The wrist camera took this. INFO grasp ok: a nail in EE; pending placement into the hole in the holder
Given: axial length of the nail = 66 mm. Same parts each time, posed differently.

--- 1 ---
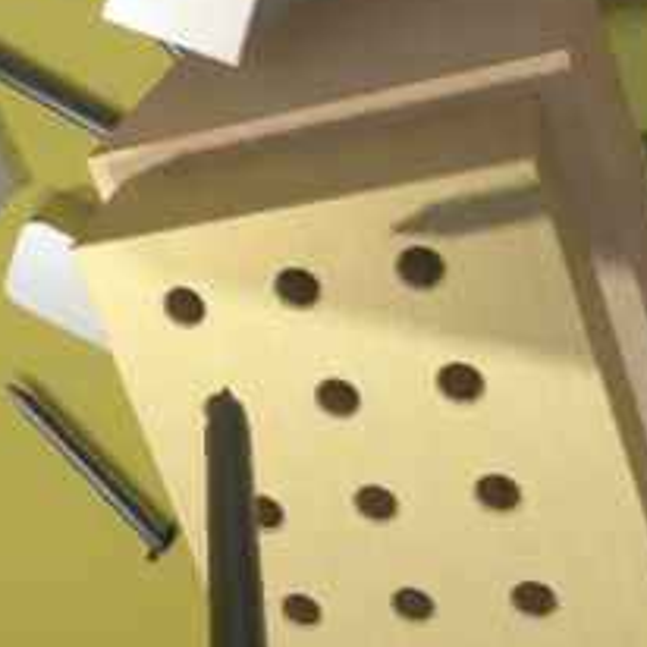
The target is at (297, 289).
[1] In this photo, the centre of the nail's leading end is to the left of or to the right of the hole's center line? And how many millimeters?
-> 3.4 mm left
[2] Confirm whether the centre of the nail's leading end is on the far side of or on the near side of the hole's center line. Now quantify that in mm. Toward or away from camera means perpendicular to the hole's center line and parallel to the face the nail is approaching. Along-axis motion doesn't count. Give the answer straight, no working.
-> 1.8 mm to the near side
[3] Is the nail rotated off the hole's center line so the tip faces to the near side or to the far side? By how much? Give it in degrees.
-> 7.9 degrees to the far side

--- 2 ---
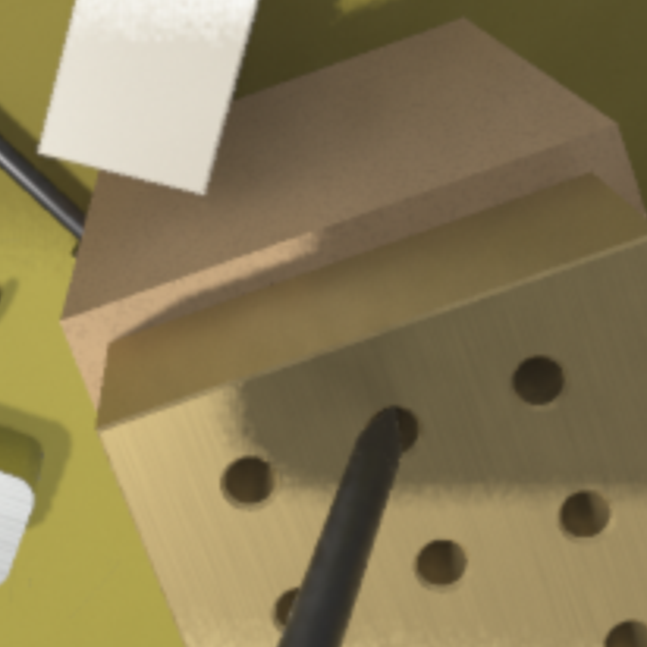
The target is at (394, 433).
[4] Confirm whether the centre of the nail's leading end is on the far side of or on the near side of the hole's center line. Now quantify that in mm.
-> 3.6 mm to the near side

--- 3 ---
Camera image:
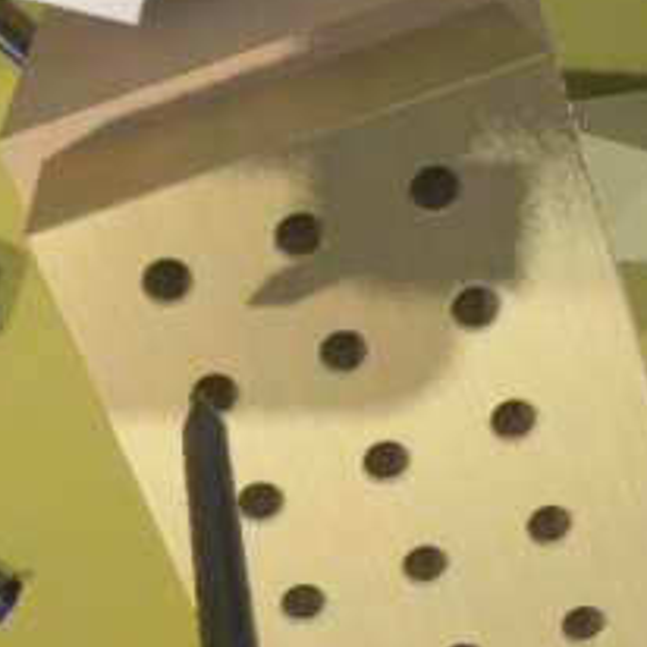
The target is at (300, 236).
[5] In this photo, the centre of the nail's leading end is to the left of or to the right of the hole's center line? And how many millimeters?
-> 15.6 mm left
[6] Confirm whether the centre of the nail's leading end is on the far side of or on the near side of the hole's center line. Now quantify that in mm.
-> 12.0 mm to the far side
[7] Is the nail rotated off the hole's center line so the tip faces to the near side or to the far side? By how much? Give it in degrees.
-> 0.0 degrees

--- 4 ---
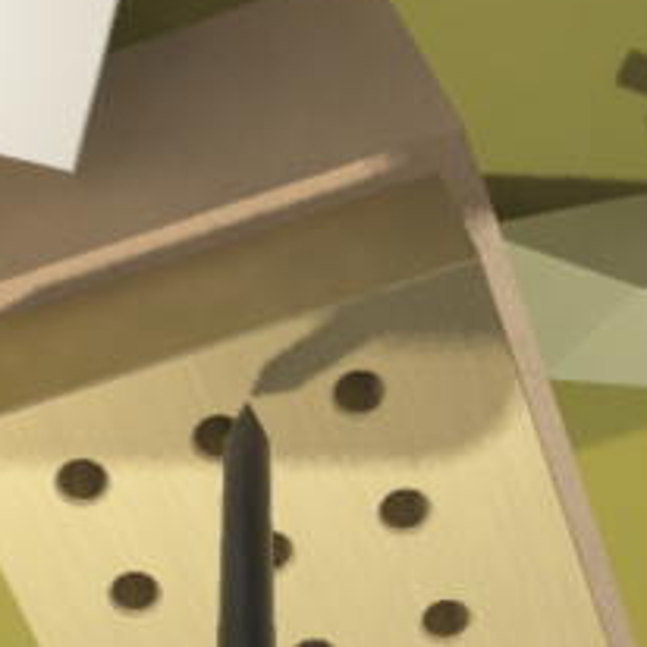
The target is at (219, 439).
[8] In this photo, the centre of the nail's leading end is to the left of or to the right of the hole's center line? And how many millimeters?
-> 3.7 mm right
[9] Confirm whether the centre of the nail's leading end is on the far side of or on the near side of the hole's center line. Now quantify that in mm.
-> 6.0 mm to the near side
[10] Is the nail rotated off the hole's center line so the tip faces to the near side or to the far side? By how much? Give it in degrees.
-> 3.7 degrees to the far side

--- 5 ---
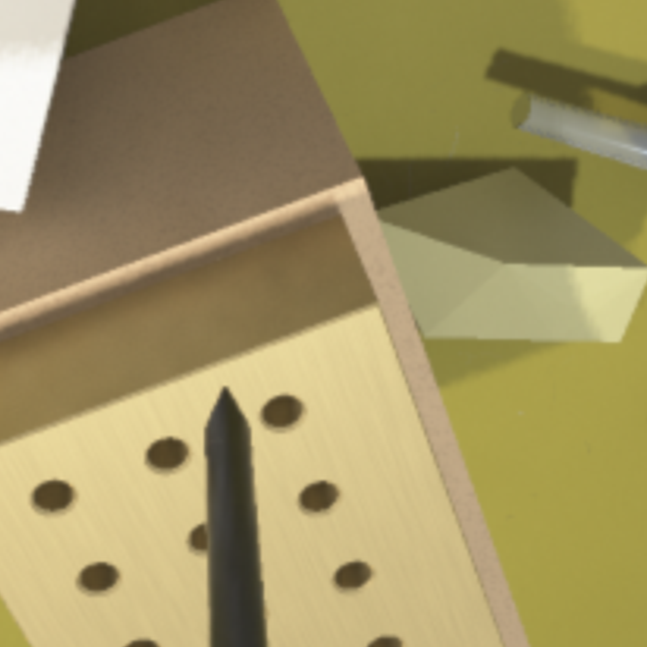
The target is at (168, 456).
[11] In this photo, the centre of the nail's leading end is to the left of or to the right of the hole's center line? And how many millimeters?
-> 9.3 mm right
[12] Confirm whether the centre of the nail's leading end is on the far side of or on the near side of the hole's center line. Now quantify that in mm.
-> 32.0 mm to the near side
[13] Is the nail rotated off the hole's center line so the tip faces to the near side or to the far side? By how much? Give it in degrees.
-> 6.7 degrees to the far side

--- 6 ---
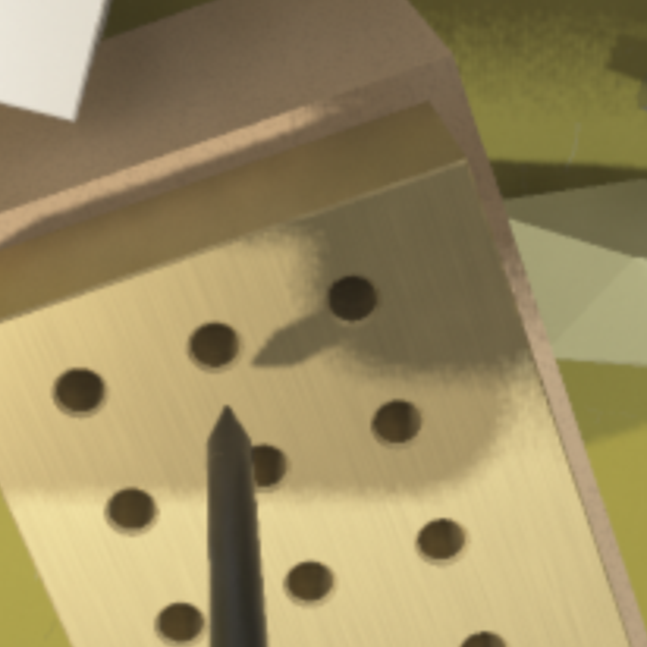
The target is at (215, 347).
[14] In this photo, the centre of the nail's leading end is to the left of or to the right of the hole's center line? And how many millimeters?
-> 1.2 mm right
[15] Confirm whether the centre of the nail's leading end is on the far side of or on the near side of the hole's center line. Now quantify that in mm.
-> 4.5 mm to the far side
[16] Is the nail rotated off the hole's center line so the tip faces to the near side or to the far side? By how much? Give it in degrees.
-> 0.0 degrees

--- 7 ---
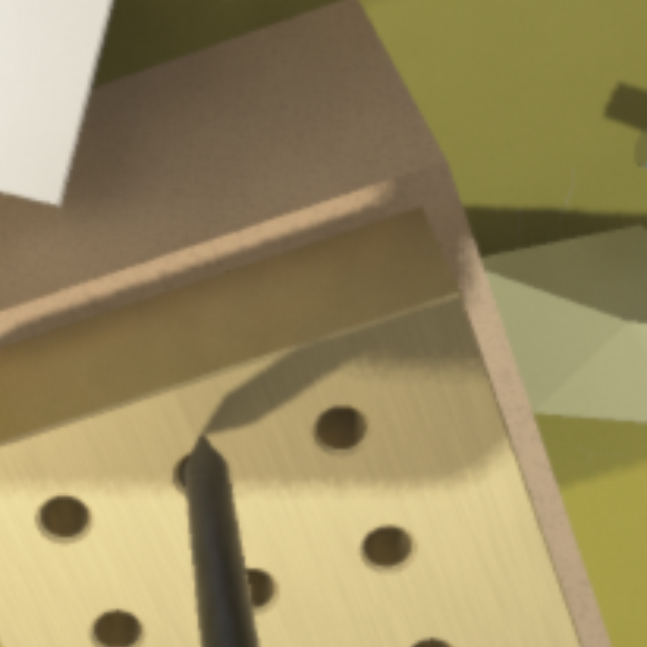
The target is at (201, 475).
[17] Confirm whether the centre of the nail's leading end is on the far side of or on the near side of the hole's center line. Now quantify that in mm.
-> 6.1 mm to the near side
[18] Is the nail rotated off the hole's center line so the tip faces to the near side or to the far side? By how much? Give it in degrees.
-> 7.9 degrees to the far side

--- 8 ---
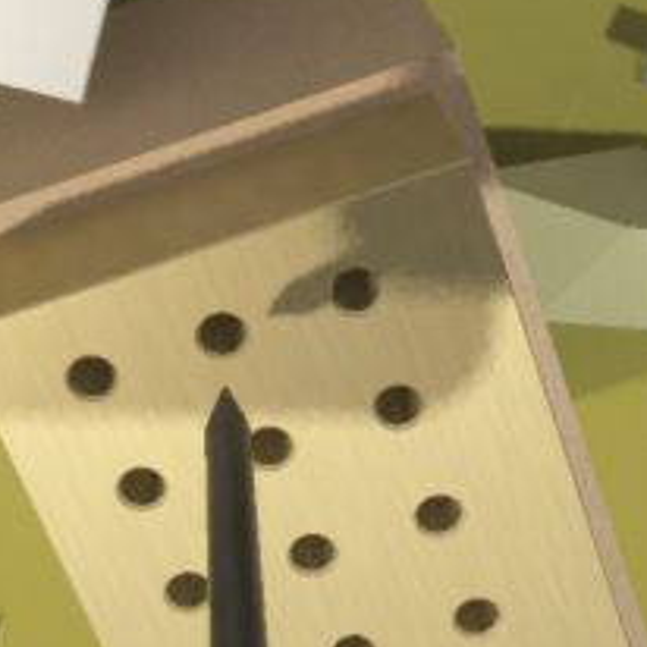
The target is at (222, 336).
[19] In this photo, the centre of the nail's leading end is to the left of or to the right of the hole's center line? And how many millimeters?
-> 0.0 mm
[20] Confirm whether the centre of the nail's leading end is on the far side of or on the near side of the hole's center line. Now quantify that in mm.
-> 0.0 mm
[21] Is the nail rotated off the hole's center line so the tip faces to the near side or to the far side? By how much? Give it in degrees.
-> 0.0 degrees
